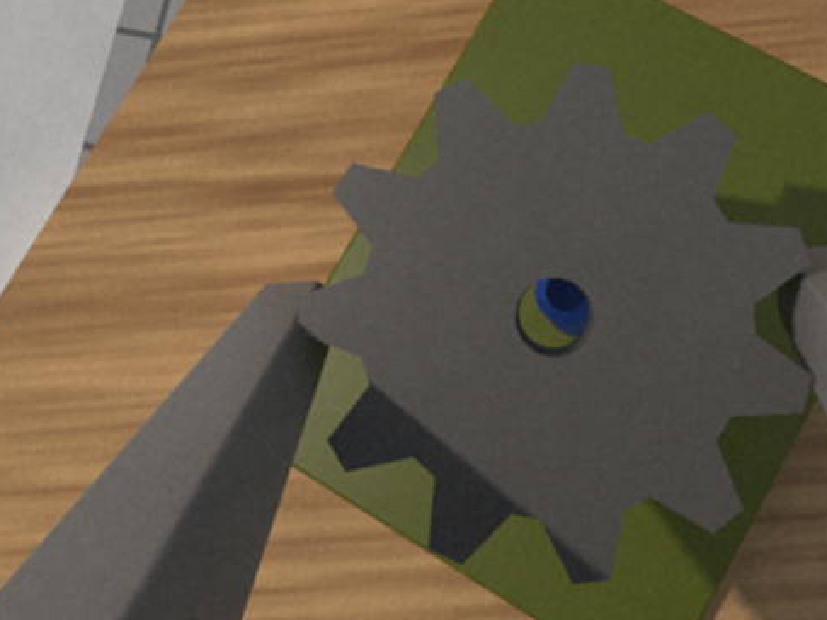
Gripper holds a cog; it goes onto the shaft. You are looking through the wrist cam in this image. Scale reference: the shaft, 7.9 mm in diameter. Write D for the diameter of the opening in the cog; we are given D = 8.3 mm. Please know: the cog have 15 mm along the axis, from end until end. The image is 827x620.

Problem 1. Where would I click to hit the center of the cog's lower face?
(553, 312)
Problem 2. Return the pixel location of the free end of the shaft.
(565, 291)
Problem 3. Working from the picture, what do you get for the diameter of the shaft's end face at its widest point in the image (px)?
41 px
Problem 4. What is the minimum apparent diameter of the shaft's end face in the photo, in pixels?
40 px
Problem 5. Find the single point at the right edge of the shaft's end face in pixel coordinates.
(586, 291)
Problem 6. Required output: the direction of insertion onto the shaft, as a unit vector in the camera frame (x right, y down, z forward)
[0.09, 0.18, 0.98]
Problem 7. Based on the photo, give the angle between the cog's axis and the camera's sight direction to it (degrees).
1.9 degrees
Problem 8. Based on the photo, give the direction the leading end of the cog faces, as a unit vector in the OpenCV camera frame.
[0.05, 0.09, 0.99]
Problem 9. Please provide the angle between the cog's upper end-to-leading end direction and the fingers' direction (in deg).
23.9 degrees
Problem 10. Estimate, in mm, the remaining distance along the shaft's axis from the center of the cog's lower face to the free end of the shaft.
Can't tell exactly from nearly end-on: about 1 to 15 mm. A side view would help.
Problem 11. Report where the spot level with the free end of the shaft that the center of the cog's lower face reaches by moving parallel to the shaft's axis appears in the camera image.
(554, 313)
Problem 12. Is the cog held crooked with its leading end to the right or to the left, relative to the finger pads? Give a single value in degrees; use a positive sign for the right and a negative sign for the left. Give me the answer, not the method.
0.0
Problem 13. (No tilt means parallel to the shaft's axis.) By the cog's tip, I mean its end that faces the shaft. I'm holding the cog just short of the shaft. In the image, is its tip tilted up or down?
Up
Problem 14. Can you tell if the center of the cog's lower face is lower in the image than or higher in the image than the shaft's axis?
lower
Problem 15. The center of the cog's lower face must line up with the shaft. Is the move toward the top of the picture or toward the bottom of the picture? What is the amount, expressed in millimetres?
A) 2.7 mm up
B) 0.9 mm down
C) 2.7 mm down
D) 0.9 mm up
A
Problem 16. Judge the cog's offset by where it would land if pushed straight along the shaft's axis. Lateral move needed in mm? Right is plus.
1.4 mm
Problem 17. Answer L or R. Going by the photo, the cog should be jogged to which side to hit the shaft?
R
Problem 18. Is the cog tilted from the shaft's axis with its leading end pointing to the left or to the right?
left
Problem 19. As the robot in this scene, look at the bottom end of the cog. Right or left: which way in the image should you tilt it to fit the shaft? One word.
right
